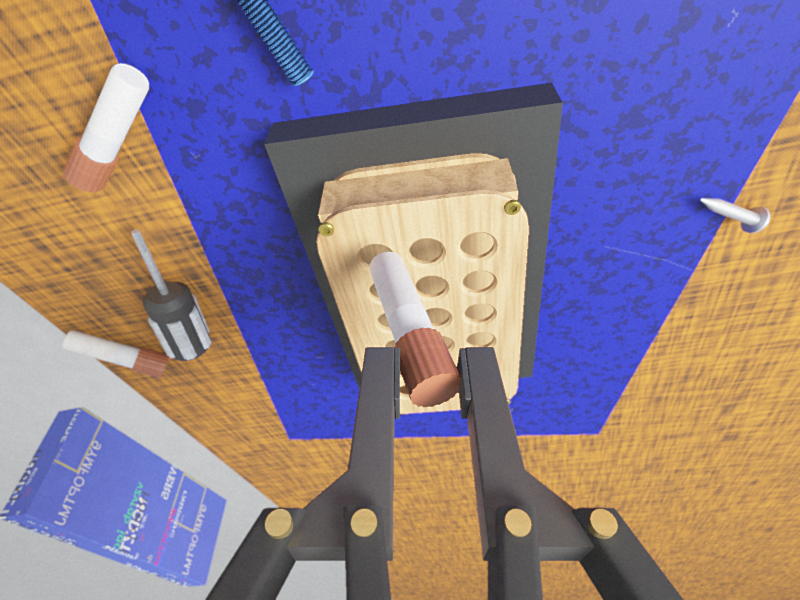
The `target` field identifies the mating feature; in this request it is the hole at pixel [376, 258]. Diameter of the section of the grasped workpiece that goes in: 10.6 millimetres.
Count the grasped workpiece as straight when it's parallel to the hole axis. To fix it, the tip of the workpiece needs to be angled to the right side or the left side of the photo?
It needs to be angled to the right side.
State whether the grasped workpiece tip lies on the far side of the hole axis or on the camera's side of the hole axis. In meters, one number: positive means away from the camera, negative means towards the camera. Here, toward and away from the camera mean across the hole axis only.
-0.0070
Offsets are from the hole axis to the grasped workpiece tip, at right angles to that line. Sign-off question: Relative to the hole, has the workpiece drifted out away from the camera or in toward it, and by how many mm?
In toward the camera, 7.0 mm
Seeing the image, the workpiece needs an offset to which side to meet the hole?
The left
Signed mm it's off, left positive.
-3.1 mm
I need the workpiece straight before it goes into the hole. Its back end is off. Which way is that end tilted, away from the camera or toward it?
Toward the camera.
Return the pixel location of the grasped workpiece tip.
(385, 264)
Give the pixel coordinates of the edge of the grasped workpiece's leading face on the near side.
(385, 251)
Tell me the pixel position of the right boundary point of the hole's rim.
(392, 259)
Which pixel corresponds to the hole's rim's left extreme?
(359, 258)
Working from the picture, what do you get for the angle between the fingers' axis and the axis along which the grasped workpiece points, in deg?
16 degrees
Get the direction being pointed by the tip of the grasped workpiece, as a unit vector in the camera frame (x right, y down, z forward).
[-0.27, -0.68, 0.68]
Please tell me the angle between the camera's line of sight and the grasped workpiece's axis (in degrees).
42 degrees
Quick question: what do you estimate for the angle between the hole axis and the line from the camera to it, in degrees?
42 degrees
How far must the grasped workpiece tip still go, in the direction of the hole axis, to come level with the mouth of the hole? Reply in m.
0.0100 m
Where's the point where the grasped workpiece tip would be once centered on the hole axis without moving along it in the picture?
(374, 279)
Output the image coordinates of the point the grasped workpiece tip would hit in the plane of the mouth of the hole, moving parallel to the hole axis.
(386, 243)
